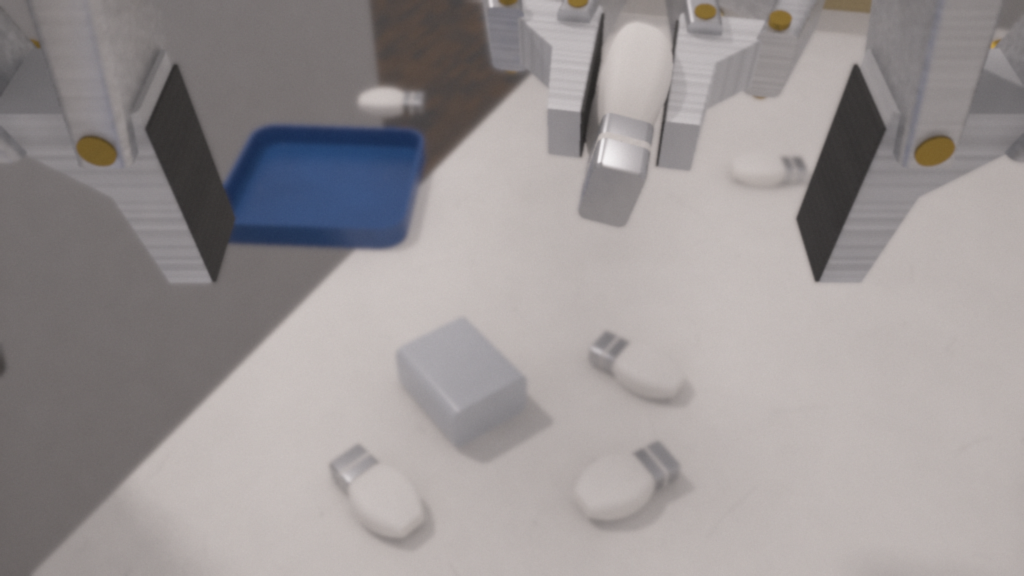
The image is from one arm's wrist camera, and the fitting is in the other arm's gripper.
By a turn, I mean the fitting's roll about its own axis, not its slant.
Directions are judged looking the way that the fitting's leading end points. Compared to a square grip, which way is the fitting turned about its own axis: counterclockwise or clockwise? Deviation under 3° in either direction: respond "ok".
counterclockwise

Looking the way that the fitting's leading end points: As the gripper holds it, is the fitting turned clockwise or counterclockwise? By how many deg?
11° counterclockwise
